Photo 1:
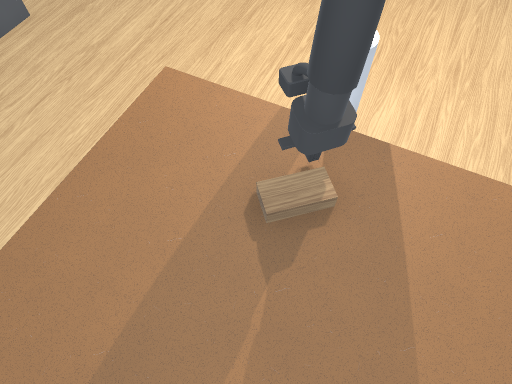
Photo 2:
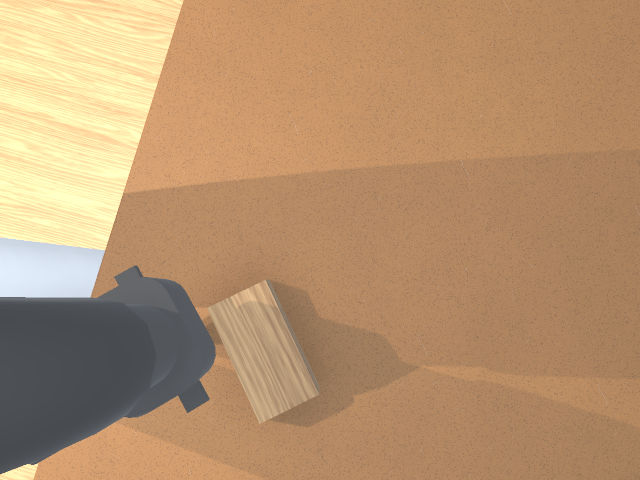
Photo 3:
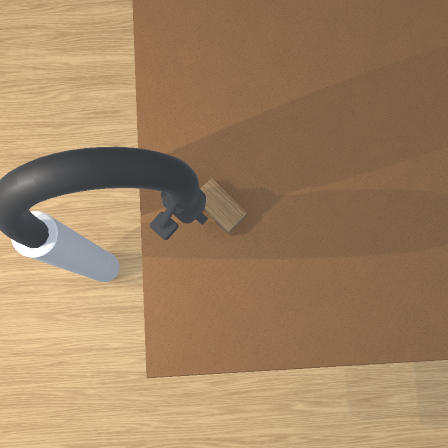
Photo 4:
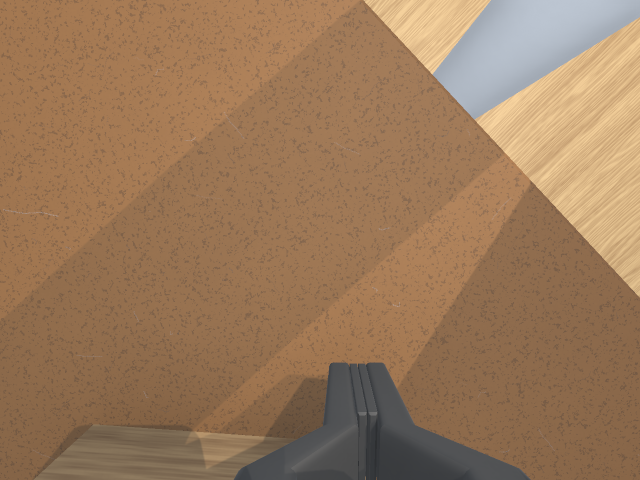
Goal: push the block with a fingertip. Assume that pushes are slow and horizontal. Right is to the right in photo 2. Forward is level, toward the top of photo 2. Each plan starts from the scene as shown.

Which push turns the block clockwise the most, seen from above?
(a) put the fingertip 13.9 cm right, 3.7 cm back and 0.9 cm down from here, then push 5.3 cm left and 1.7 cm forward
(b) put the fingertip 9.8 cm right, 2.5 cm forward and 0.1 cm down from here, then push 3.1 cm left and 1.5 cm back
(a)
